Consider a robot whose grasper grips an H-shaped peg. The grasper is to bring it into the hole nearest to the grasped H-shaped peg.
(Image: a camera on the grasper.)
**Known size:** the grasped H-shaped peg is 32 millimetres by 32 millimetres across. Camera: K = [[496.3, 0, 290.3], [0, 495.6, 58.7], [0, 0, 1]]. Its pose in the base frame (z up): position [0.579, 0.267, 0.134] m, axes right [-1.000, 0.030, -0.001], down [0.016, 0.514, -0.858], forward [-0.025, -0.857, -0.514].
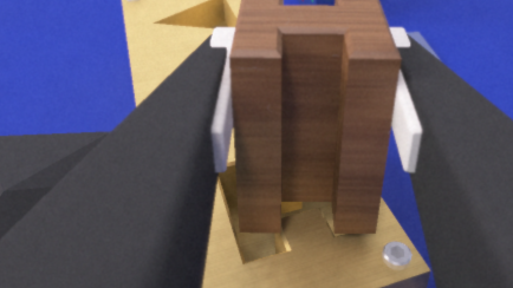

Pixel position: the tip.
(305, 186)
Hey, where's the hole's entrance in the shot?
(289, 193)
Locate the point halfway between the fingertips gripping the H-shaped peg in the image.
(308, 45)
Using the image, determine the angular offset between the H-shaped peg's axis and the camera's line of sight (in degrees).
45.0
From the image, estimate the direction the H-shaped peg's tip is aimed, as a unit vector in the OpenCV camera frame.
[-0.01, 0.86, 0.51]
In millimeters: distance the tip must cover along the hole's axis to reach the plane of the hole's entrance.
1.4 mm
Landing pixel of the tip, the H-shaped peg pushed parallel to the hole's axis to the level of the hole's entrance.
(305, 190)
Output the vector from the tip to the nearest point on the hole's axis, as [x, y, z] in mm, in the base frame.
[4.3, 1.0, 0.0]
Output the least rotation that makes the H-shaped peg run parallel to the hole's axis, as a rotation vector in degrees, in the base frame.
[0, 1, 0]
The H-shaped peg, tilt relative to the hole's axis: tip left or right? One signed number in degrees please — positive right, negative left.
-0.7
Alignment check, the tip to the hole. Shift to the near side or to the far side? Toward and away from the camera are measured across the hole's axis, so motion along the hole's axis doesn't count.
near side
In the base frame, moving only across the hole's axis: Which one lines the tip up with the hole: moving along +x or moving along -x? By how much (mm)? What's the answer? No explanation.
4.3 mm +x
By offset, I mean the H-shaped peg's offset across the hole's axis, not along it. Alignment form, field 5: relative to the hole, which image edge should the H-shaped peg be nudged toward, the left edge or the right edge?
Left edge
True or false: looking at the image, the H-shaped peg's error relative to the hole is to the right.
True
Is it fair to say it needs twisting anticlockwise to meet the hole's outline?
Yes
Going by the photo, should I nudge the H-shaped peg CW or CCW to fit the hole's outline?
Nudge it 19.2° CCW.
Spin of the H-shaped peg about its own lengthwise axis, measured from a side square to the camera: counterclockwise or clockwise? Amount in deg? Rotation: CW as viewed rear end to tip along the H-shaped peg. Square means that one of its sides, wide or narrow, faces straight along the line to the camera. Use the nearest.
3.1° counterclockwise
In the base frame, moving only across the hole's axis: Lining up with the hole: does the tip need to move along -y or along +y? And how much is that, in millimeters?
1.0 mm +y
